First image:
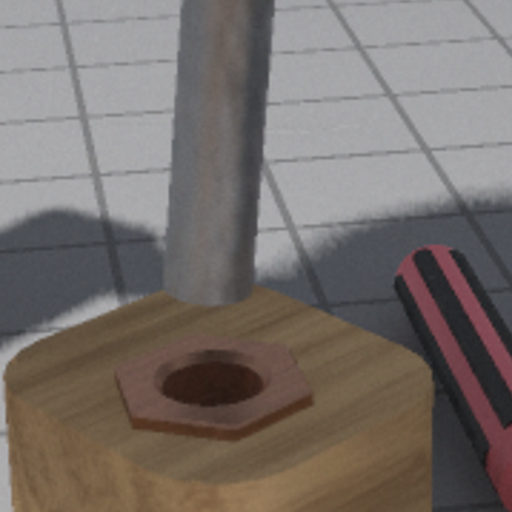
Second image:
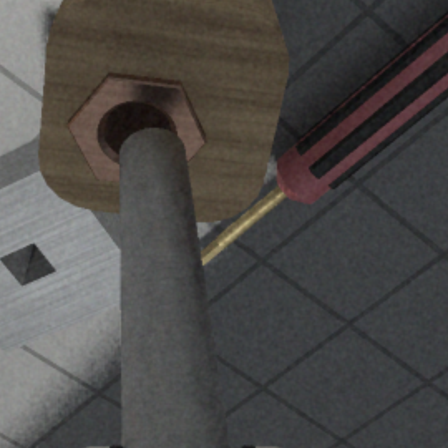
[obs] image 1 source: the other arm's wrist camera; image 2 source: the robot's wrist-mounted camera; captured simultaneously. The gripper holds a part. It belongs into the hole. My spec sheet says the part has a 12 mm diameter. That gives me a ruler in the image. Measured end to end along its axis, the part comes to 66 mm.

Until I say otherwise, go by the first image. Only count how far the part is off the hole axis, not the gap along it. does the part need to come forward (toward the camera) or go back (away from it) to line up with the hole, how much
forward, 5.0 mm

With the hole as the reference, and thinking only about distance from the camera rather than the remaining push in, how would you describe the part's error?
Further from the camera than the target

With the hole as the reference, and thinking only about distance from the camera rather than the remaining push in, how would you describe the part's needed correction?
Closer to the camera

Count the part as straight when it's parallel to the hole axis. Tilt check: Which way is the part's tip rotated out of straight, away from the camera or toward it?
The tip is rotated 2° toward the camera.

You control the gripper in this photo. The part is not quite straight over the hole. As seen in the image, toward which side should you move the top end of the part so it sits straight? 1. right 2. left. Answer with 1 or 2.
2

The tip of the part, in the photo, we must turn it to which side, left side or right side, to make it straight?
right
